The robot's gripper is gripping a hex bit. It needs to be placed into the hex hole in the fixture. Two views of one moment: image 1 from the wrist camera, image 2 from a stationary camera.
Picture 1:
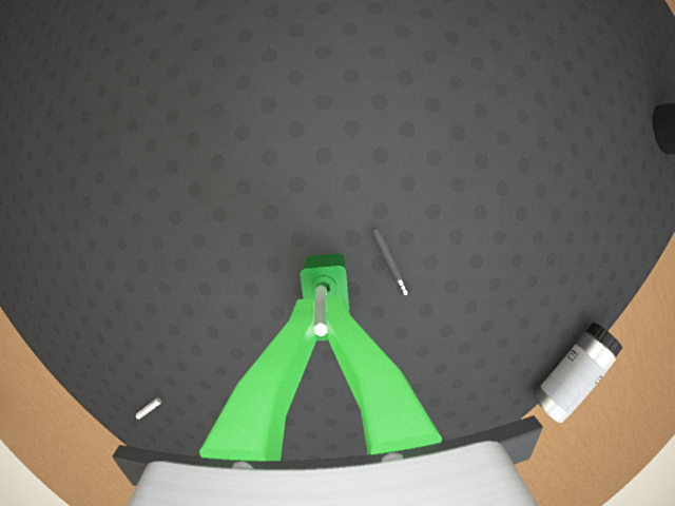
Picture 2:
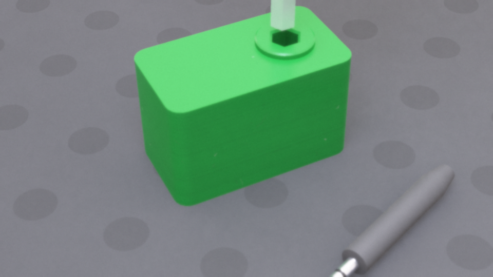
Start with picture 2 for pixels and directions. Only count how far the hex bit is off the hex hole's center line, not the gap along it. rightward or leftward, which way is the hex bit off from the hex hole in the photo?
leftward
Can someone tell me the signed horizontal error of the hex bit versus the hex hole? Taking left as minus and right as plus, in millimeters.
-0.7 mm
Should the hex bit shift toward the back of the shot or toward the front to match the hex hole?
Toward the front
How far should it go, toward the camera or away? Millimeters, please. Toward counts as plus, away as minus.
+1.4 mm
